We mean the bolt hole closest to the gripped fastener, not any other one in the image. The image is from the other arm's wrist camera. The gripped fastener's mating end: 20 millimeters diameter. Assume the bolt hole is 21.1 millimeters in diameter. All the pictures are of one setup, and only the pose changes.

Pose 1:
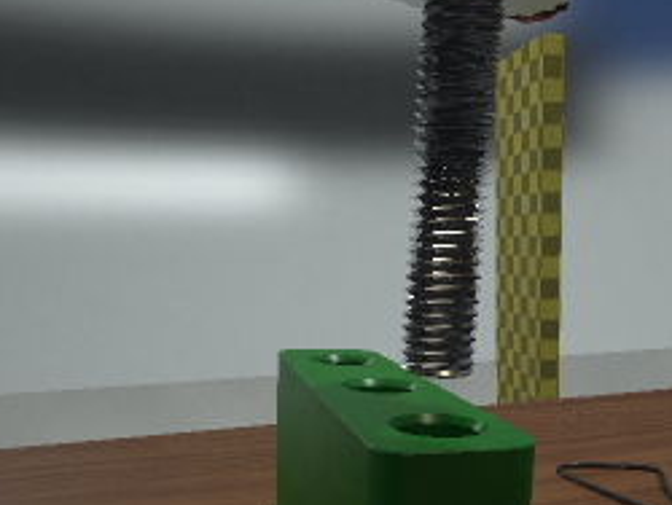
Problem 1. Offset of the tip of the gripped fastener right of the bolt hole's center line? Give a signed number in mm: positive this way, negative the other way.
-1
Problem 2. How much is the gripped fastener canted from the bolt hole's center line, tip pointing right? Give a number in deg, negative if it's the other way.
-1
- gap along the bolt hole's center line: 11 mm

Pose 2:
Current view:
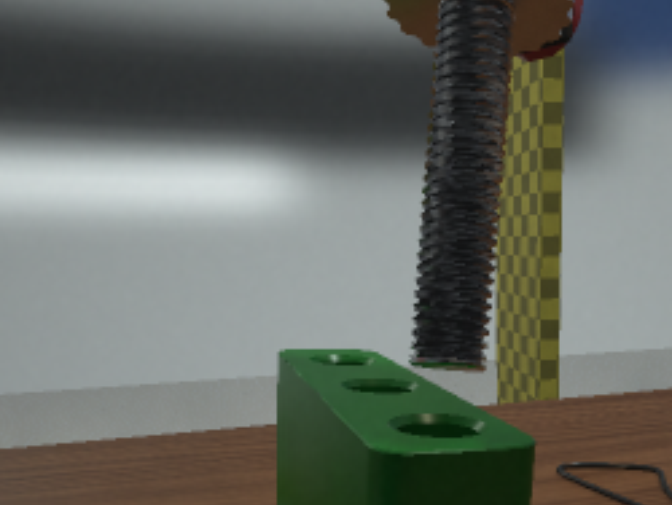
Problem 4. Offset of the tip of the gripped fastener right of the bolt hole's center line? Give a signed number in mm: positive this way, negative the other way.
+2
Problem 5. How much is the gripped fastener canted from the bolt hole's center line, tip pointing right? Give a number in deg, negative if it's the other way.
-2
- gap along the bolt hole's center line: 14 mm

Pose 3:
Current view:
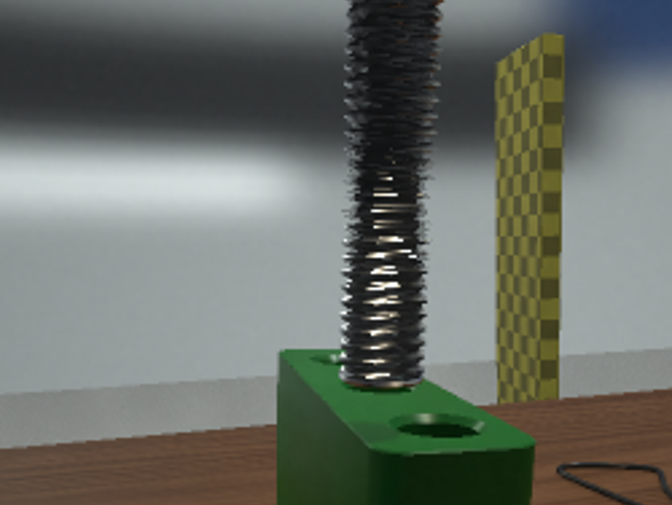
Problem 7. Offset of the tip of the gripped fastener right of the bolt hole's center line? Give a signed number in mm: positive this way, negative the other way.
-14
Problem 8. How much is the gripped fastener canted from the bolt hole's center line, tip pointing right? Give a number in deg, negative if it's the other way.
0
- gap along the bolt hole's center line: 12 mm

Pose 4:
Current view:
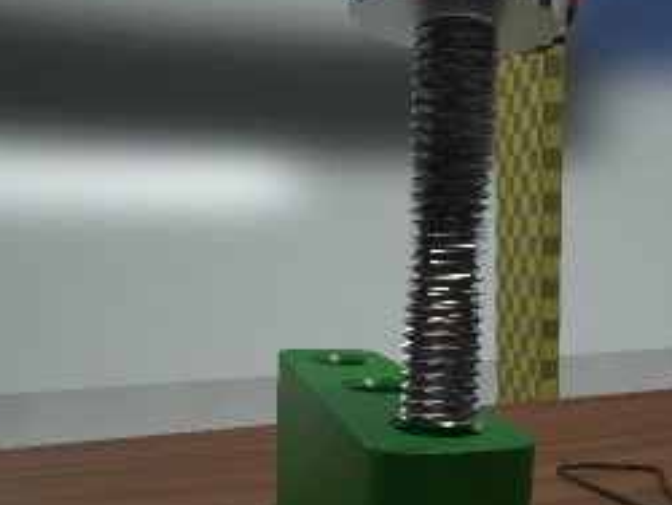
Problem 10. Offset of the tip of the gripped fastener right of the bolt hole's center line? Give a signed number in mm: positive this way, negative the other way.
0
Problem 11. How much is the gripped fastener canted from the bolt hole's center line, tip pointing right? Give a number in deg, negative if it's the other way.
0
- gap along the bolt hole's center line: 1 mm

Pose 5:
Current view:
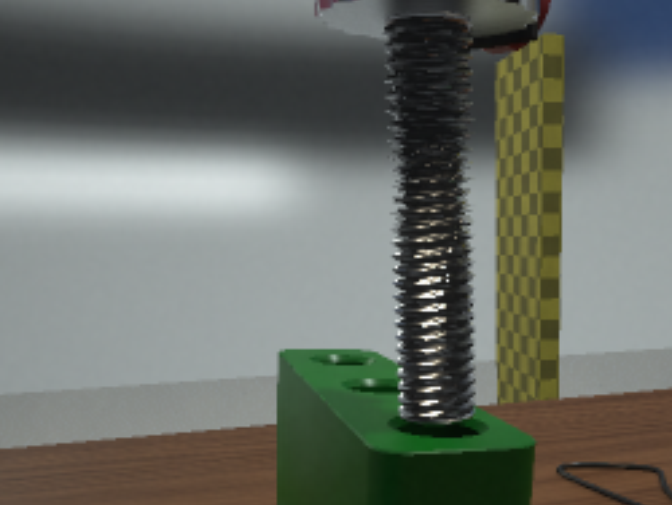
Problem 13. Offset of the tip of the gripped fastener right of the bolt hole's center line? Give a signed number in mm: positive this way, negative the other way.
0
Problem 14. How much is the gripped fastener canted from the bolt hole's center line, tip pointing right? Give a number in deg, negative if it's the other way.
+4
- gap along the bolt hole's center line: 1 mm

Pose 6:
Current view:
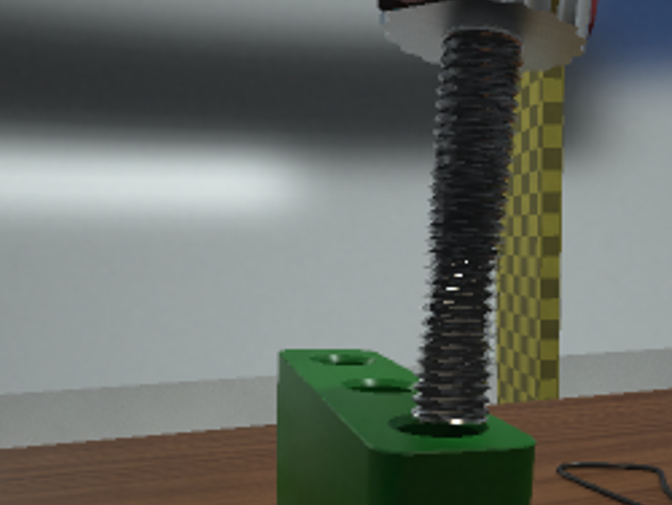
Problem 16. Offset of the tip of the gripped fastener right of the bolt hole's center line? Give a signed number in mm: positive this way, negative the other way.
+3
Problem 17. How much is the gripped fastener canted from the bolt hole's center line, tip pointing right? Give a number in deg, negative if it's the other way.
-2
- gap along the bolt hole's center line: 1 mm

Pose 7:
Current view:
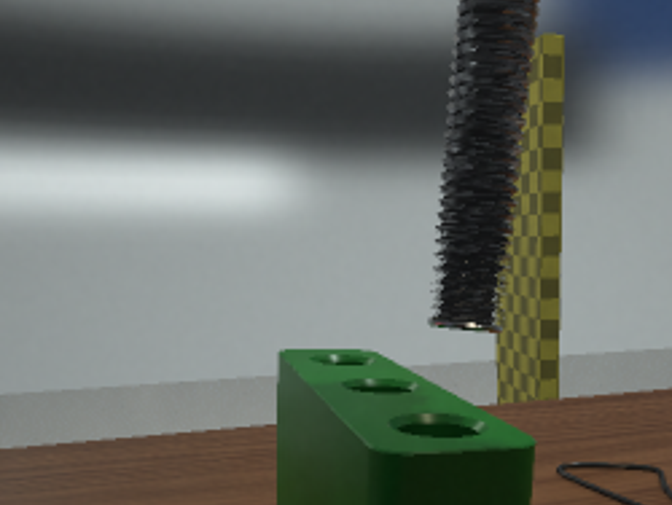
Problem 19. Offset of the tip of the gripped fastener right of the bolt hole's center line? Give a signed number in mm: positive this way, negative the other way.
+5
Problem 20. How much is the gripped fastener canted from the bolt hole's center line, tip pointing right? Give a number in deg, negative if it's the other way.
-3
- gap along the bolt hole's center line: 23 mm

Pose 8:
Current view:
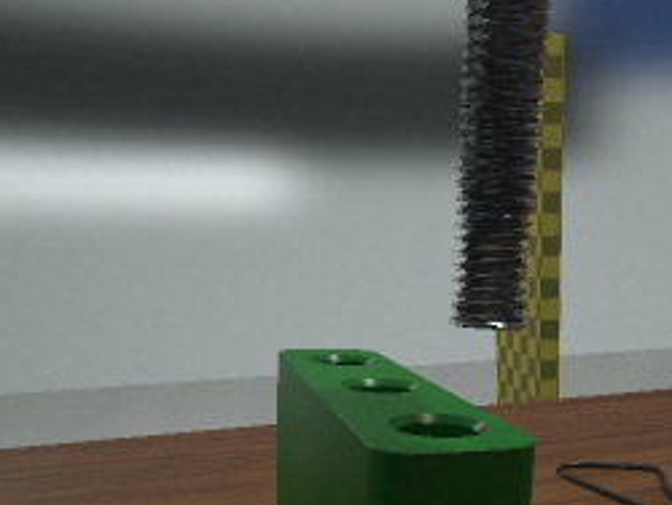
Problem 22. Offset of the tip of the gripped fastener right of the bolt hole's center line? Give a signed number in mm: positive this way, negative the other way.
+11
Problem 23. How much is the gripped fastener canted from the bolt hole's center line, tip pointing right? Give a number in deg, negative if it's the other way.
0
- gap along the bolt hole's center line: 25 mm
